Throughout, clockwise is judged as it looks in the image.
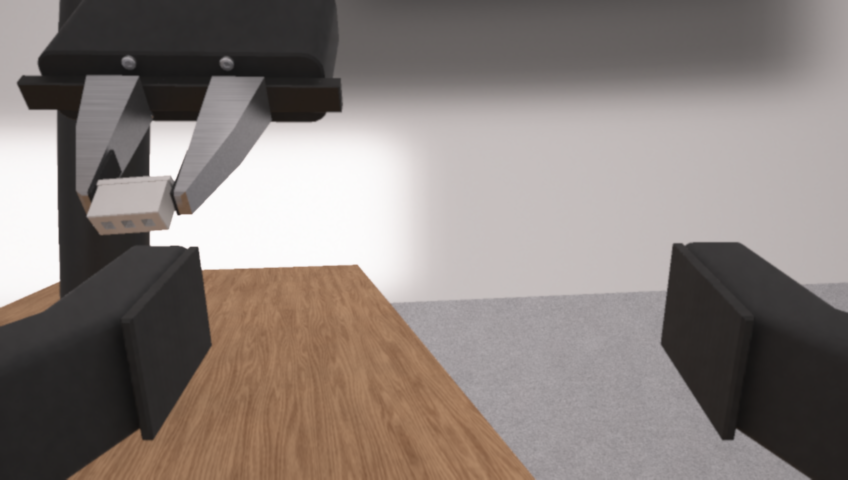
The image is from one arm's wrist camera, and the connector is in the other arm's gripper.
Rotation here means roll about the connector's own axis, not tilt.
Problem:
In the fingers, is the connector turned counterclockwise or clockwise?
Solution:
Counterclockwise
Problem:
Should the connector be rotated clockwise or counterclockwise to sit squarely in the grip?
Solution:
Clockwise
